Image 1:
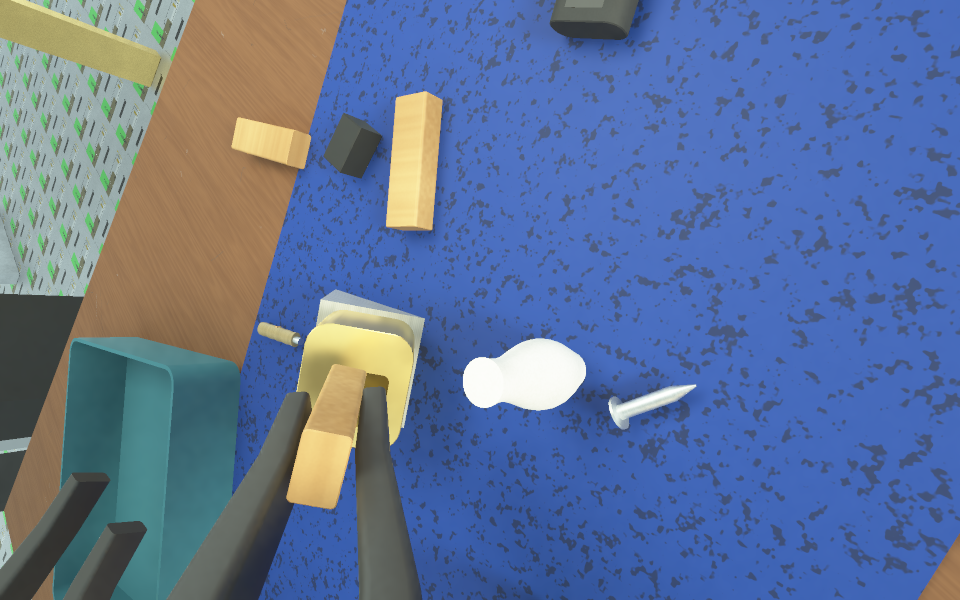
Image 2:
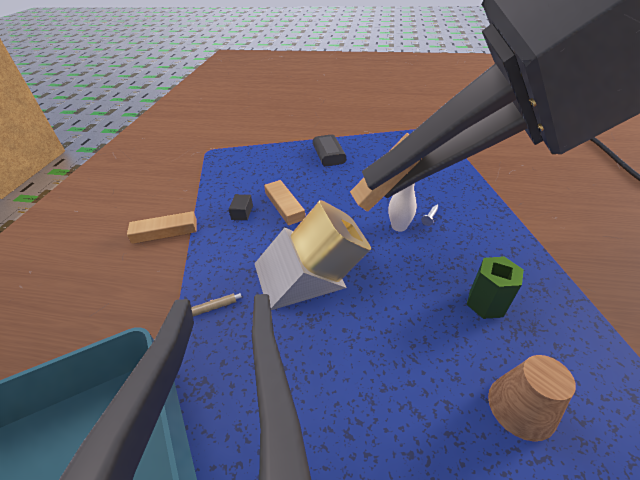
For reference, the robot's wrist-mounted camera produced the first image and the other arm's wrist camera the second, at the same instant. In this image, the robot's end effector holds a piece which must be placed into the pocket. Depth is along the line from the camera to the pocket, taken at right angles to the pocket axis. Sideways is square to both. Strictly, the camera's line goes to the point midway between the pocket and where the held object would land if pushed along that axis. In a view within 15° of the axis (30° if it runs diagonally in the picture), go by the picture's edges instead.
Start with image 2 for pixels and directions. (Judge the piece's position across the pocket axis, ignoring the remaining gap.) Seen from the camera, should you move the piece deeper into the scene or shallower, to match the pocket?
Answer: Shallower
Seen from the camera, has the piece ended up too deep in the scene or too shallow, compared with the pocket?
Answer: Too deep
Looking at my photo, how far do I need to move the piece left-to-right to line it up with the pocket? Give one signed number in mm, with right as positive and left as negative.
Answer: +11 mm
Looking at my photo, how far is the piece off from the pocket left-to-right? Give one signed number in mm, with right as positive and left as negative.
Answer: -11 mm
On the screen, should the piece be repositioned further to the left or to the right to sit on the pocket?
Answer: It should be repositioned further to the right.
